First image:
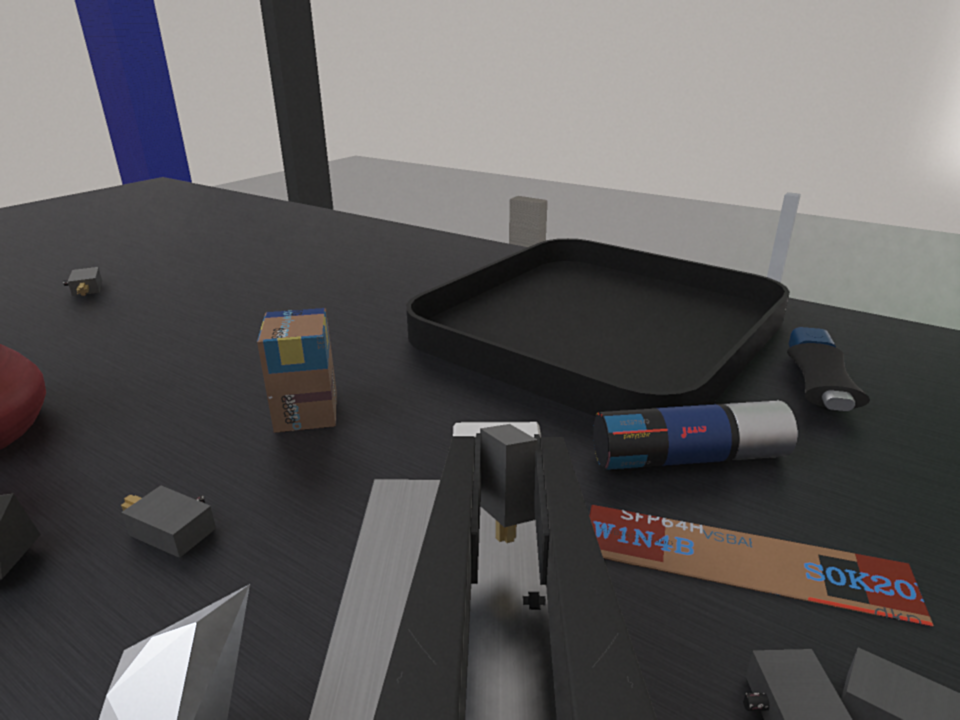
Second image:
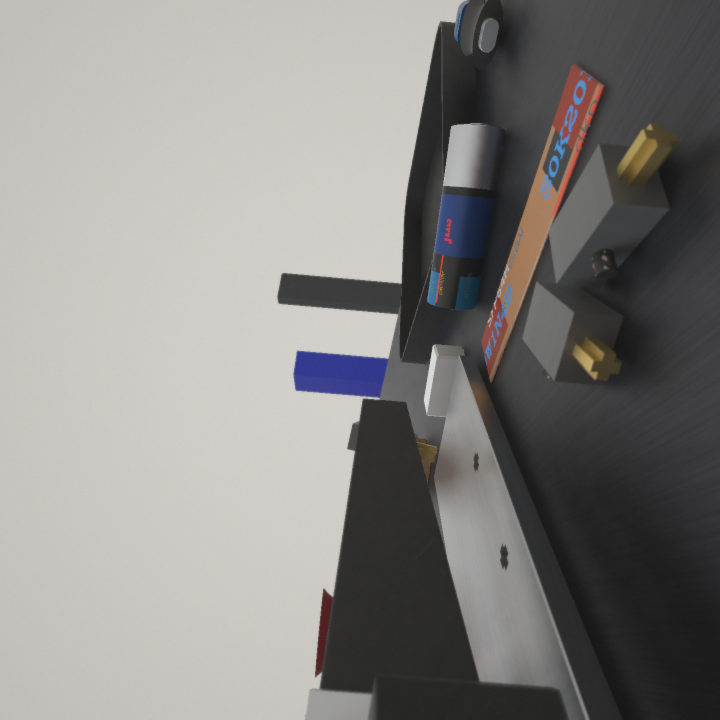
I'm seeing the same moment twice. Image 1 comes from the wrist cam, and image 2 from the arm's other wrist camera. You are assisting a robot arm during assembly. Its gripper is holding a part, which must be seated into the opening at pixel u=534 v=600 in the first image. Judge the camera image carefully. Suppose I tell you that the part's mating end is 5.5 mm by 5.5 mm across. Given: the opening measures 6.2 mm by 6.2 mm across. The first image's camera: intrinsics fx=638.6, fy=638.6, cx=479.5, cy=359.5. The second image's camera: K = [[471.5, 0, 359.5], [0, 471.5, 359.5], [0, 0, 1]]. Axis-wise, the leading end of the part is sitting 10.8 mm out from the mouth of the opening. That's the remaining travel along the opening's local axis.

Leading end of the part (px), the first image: (505, 538)
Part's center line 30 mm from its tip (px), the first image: (508, 436)
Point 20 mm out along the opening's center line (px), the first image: (537, 544)
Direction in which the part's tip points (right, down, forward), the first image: [-0.01, 0.98, 0.22]
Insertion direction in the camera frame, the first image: [0.00, 0.89, 0.46]
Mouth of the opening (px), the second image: (476, 462)
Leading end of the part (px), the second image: (435, 454)
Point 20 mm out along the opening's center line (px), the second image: (415, 457)
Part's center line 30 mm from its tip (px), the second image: (355, 434)
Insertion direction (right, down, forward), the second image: [1.00, 0.09, 0.02]
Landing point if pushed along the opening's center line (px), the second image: (465, 457)
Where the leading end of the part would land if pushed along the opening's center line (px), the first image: (505, 567)

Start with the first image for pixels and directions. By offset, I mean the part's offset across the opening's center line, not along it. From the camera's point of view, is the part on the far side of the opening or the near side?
The far side

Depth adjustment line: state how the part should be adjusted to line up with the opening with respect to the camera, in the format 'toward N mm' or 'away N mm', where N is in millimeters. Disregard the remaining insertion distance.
toward 11 mm

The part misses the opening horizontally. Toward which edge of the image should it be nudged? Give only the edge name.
right

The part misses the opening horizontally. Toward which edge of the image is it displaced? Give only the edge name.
left

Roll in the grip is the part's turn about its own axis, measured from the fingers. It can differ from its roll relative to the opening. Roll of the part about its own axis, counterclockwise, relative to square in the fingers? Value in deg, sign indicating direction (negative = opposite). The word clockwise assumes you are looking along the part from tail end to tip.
29

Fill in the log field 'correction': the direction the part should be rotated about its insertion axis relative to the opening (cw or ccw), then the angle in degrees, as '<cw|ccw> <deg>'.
cw 29

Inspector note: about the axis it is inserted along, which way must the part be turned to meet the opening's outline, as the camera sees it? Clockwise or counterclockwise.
clockwise

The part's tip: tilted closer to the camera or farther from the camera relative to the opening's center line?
Closer
